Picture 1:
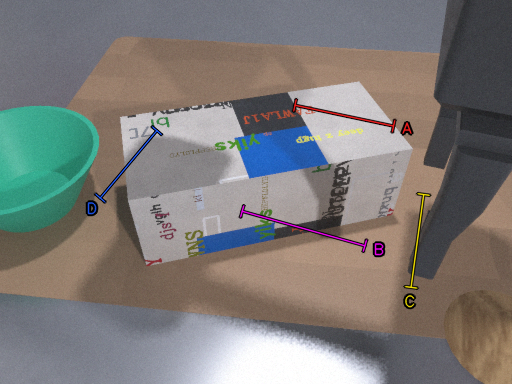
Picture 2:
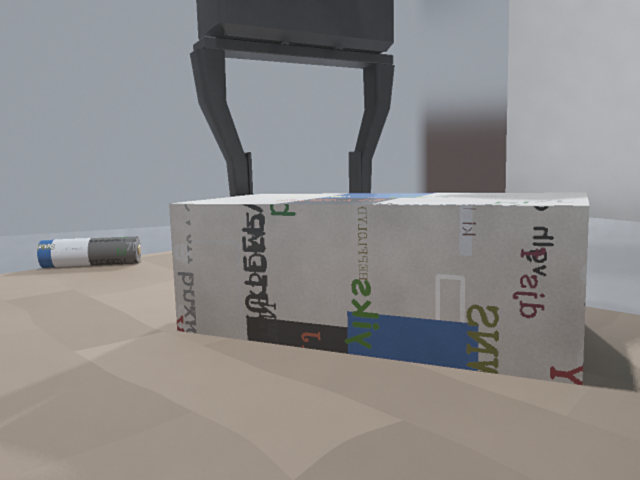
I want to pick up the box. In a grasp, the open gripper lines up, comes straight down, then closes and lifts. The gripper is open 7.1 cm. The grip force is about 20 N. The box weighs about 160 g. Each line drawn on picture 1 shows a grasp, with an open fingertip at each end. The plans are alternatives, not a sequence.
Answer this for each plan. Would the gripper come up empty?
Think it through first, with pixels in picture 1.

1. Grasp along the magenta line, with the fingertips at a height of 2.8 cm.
Open fingertips: [242, 211] and [364, 245]
Way in: a finger hits the box at [237, 181].
Answer: Yes

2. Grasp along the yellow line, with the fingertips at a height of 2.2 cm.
Open fingertips: [411, 287] and [423, 194]
Way in: clear.
Between the pads: nothing. They close 0.8 cm to the side of it.
Answer: Yes
